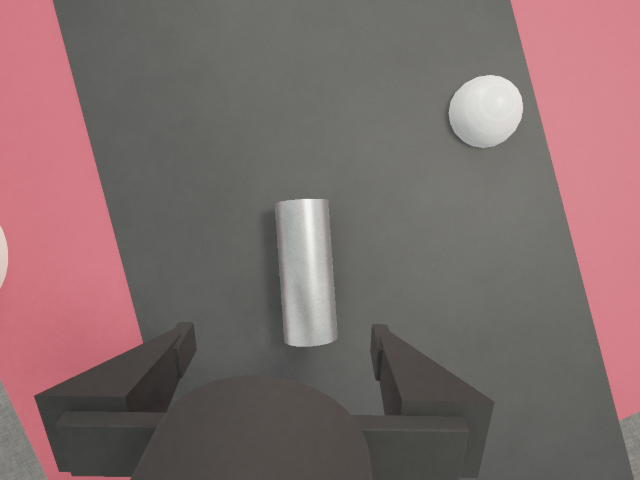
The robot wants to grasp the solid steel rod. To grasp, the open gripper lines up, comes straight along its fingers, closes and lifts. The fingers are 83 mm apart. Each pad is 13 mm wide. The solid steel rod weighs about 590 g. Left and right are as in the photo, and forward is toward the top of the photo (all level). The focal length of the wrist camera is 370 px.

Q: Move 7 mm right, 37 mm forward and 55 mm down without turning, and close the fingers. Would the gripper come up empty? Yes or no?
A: No

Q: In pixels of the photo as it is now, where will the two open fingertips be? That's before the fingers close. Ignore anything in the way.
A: [237, 253] and [371, 254]

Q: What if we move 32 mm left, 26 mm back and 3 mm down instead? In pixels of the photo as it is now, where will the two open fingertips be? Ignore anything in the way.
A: [132, 387] and [303, 390]

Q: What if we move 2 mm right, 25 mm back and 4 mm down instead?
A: [201, 386] and [373, 388]

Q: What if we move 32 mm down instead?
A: [215, 320] and [363, 322]

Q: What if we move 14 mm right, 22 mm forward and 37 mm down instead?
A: [242, 279] and [387, 281]

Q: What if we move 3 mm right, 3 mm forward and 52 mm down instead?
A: [230, 308] and [365, 310]
